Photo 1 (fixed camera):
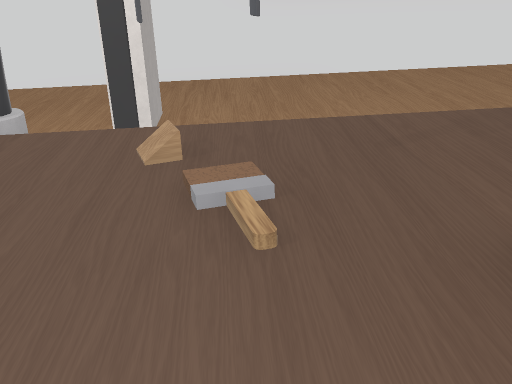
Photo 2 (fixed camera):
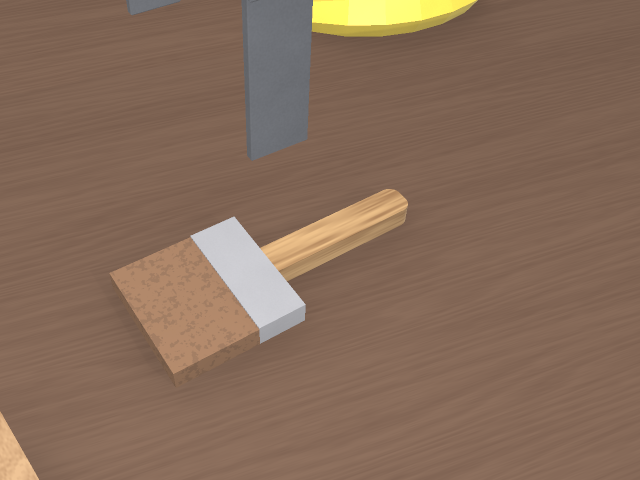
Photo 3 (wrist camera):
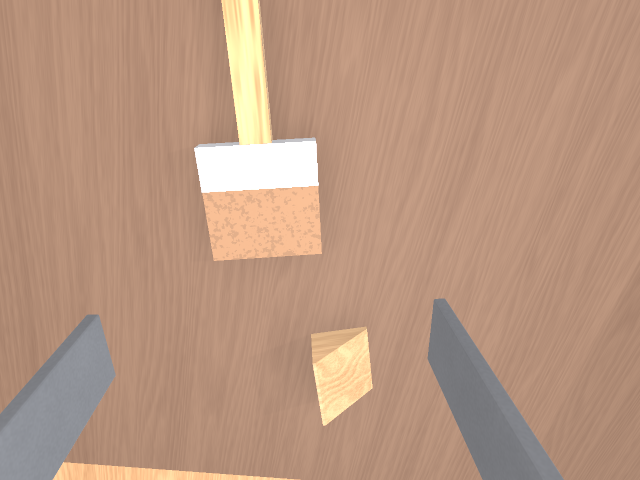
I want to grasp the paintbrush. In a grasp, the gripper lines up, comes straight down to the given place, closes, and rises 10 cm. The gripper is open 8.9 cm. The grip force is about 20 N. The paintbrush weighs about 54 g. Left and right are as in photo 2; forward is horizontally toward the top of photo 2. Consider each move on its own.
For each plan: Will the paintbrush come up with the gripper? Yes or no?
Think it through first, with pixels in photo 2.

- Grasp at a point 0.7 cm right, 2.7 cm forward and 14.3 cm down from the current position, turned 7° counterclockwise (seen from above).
Open fingertips: (196, 219) and (300, 327)
Their height above the table: 0.6 cm
Way in: clear.
The fingers overlap it by 0.7 cm from their tips.
Width at the pads: 6.9 cm
Once gripped, the pads press on it head-on.
Weight: about 54 g
Center of mass: (249, 275), 0.3 cm horizontally from the middle of where it's gripped
The pads can hold that.
Answer: Yes

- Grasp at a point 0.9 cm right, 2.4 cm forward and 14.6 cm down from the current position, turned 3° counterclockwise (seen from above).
Open fingertips: (206, 225) and (299, 339)
Their height above the table: 0.3 cm
Way in: clear.
The fingers overlap it by 1.0 cm from their tips.
Width at the pads: 6.8 cm
Once gripped, the pads press on it head-on.
Weight: about 54 g
Center of mass: (249, 275), 0.4 cm horizontally from the middle of where it's gripped
The pads can hold that.
Answer: Yes
